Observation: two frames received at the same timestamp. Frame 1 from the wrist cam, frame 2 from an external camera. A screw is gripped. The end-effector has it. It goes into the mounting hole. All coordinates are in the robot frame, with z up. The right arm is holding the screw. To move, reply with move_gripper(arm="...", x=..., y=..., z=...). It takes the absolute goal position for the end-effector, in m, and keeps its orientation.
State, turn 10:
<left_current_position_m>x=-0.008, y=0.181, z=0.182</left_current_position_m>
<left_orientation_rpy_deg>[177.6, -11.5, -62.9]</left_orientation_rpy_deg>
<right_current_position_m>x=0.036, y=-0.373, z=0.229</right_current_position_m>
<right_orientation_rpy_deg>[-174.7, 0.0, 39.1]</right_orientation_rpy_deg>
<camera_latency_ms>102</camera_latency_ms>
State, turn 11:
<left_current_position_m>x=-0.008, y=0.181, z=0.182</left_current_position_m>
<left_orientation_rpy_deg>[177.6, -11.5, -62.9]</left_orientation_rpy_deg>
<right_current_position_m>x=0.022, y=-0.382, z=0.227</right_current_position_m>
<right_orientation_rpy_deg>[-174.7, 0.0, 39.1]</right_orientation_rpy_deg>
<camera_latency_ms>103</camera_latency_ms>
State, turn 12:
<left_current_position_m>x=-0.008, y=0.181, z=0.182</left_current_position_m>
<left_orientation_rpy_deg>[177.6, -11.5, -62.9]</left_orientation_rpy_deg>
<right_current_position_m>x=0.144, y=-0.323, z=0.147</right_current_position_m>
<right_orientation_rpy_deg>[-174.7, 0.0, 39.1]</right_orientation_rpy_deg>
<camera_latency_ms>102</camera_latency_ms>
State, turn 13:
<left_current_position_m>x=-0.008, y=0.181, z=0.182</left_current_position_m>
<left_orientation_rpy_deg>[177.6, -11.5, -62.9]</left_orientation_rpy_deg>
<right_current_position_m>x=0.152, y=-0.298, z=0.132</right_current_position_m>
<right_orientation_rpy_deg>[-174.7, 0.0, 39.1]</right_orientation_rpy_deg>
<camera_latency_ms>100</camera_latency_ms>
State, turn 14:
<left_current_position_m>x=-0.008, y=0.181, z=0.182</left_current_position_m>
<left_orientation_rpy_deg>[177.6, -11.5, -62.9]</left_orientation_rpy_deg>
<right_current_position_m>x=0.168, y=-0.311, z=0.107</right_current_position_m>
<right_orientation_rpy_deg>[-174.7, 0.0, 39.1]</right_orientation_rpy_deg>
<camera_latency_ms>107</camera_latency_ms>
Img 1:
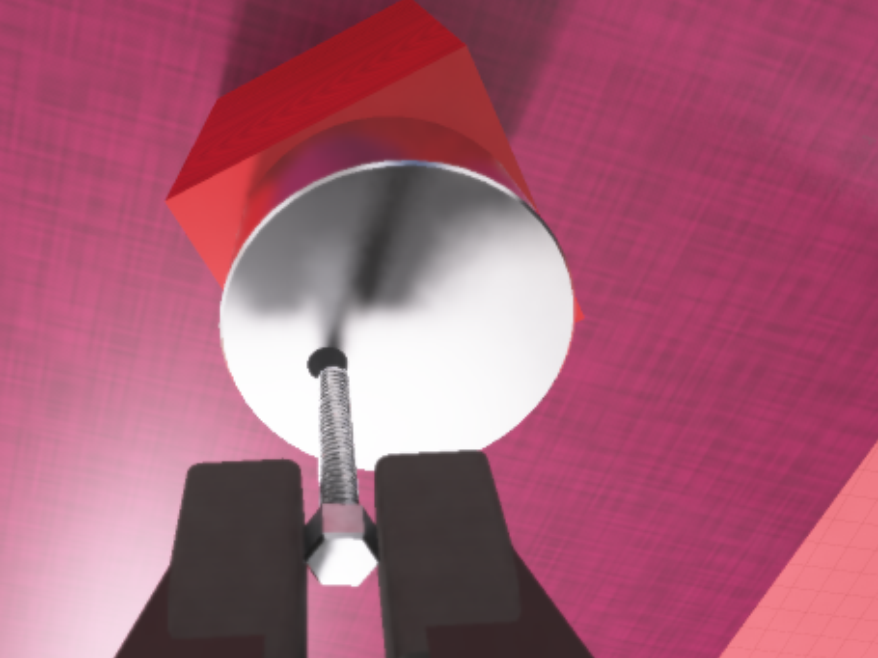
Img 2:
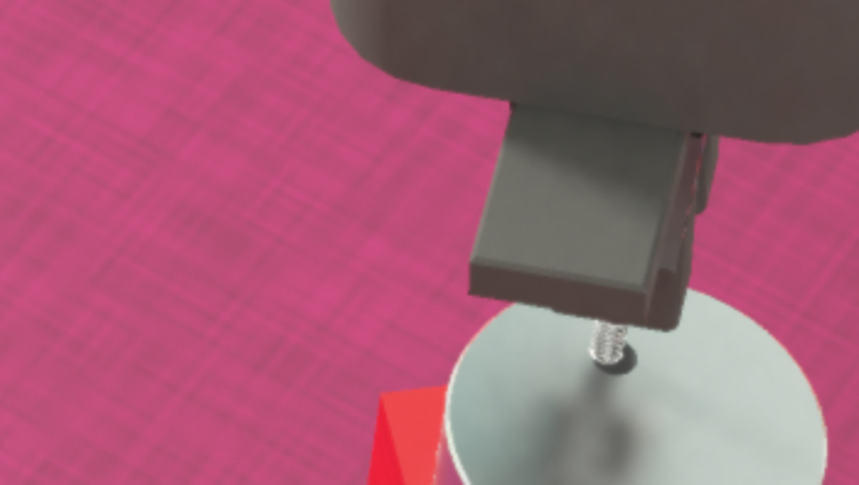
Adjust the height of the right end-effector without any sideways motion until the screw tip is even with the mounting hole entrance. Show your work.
Now at x=0.168, y=-0.311, z=0.107
Move by x=0.000, y=0.000, z=-0.002
x: 0.168 + 0.000 = 0.168
y: -0.311 + 0.000 = -0.311
z: 0.107 - 0.002 = 0.105
Answer: move_gripper(arm="right", x=0.168, y=-0.311, z=0.105)
